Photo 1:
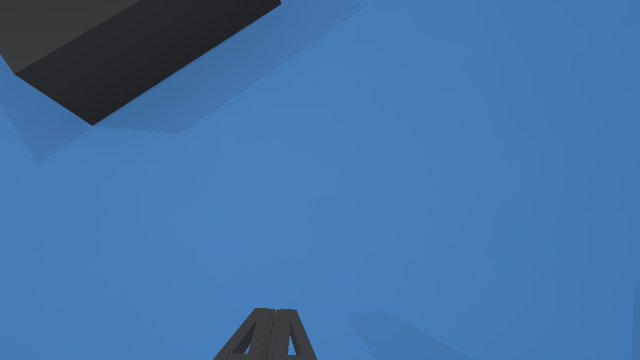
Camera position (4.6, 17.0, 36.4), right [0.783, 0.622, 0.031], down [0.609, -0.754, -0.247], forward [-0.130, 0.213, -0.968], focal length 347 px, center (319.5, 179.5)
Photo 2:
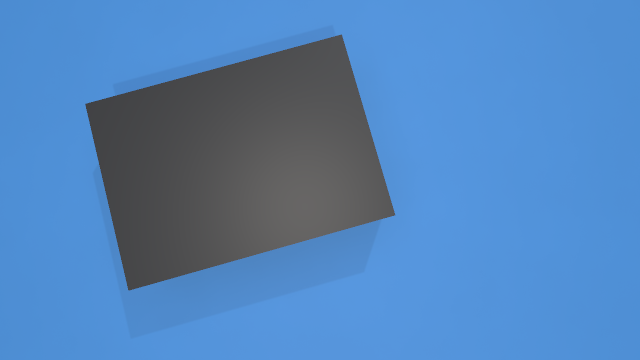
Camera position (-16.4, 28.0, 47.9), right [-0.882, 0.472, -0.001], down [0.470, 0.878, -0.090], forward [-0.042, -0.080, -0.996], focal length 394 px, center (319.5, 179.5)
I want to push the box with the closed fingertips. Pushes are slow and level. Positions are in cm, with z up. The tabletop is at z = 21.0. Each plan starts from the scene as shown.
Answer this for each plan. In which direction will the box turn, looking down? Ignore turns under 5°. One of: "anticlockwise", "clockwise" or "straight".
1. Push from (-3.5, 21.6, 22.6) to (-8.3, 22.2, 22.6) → straight
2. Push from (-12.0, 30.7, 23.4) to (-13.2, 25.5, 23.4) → straight
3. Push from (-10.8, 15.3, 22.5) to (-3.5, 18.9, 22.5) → anticlockwise
